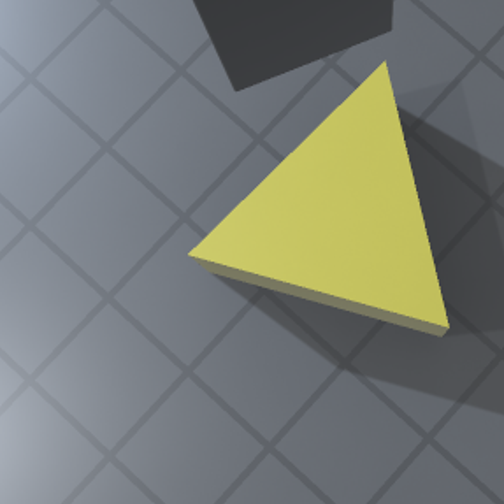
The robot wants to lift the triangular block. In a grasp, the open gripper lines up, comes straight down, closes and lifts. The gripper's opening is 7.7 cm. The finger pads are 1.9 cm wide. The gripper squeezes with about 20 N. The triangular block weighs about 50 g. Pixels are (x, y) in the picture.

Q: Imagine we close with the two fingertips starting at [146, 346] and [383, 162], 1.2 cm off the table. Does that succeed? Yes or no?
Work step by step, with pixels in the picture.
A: Way in: a finger hits the triangular block at [366, 113].
Answer: No
